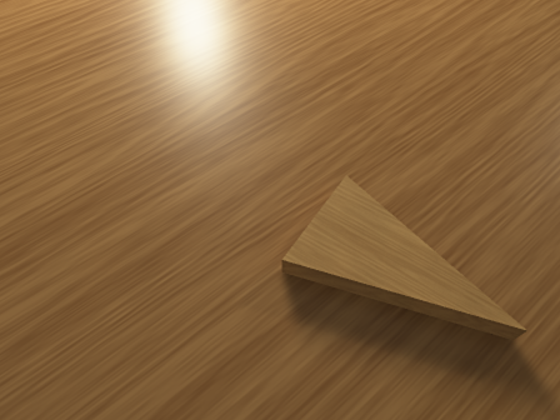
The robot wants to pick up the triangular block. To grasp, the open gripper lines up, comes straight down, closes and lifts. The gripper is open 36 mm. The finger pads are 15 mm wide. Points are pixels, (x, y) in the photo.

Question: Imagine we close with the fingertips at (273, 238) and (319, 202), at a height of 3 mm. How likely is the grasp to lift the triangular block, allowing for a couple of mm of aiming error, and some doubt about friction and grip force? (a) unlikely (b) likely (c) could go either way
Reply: a
